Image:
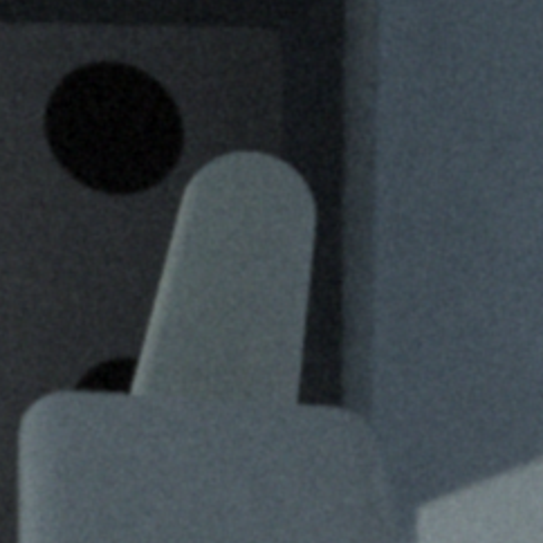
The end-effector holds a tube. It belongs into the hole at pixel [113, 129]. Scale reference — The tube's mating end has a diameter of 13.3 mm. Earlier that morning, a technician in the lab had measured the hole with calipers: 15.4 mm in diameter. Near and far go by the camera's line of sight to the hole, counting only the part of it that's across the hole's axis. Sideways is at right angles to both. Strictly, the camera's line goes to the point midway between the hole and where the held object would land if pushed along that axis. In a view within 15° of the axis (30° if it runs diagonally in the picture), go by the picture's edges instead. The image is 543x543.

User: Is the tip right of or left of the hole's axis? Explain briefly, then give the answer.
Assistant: Tip at (249, 211), hole at (113, 129)
Gap along the axis ≈ 14.1 mm
Pushed straight in, it lands at (268, 154)
Its miss has a component of 151.6 px right
Scale that way ≈ 9.43 px/mm
Offset = 151.6 / 9.43 = 16.1 mm
So: Right
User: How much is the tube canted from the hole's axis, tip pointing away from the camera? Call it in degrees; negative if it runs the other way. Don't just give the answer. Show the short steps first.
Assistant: Tip at (249, 211)
30 mm back along its center line: (222, 356)
If it were straight, that would be at (196, 363)
The difference has a component of 17.2 px closer to the camera
At about 10.09 px/mm, that's 17.2 / 10.09 = 1.7 mm
Its rear end leans asin(1.7 / 30) = 3° that way, so its tip points farther from the camera
So: 3
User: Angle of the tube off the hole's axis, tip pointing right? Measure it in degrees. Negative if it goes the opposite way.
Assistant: -3
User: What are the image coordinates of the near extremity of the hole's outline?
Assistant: (139, 67)
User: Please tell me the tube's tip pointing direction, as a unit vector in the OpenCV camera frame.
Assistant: [0.10, -0.54, 0.84]
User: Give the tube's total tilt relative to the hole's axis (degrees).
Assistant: 5°
